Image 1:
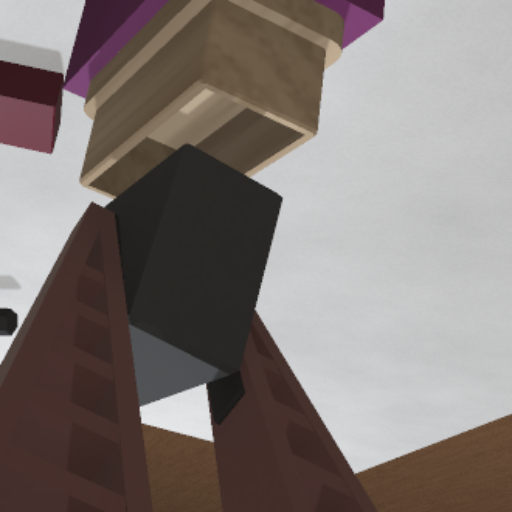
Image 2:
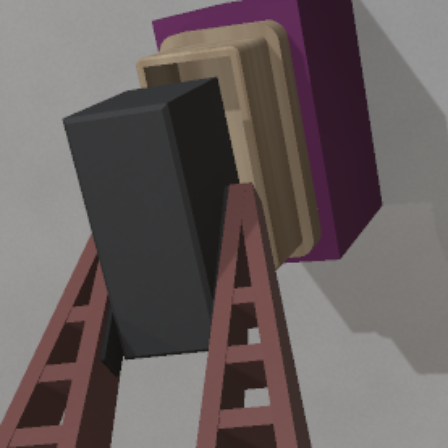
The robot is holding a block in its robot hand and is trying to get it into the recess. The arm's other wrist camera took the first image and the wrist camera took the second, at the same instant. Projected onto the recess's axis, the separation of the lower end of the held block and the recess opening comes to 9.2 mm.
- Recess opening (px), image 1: (187, 162)
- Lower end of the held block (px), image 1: (169, 212)
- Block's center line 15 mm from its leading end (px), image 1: (136, 312)
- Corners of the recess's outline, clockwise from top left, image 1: (87, 185), (205, 88), (305, 134), (172, 220)
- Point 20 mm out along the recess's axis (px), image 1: (163, 295)
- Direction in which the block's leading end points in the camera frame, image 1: [0.30, -0.80, 0.52]
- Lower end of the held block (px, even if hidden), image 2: (197, 191)
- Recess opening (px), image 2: (207, 167)
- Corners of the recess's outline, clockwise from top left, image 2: (143, 67), (230, 55), (270, 264), (187, 269)
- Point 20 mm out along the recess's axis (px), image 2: (152, 203)
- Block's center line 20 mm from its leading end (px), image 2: (153, 230)
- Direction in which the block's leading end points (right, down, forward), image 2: [0.13, -0.31, 0.94]
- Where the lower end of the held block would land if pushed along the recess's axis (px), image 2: (220, 175)
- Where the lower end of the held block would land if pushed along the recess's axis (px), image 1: (180, 152)
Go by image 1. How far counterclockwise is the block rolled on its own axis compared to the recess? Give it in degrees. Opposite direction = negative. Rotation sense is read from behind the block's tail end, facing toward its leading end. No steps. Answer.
+1
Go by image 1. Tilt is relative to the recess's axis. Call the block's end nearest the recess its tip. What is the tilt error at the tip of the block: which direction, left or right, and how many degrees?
Right, 6°
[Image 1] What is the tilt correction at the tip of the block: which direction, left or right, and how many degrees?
Left, 6°
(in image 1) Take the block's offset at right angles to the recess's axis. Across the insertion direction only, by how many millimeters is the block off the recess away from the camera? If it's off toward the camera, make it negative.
-2 mm
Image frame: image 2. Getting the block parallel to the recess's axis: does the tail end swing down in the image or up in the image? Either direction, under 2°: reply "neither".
neither
